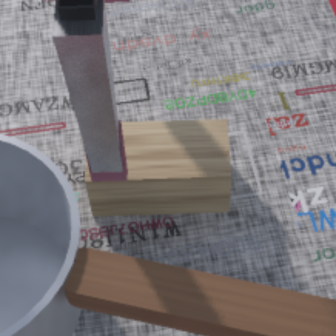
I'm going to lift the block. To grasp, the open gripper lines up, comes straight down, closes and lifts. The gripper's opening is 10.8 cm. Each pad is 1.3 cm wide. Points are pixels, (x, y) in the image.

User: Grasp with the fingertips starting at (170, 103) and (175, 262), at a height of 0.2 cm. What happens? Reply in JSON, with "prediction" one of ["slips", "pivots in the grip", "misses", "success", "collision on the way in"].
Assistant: {"prediction": "success"}
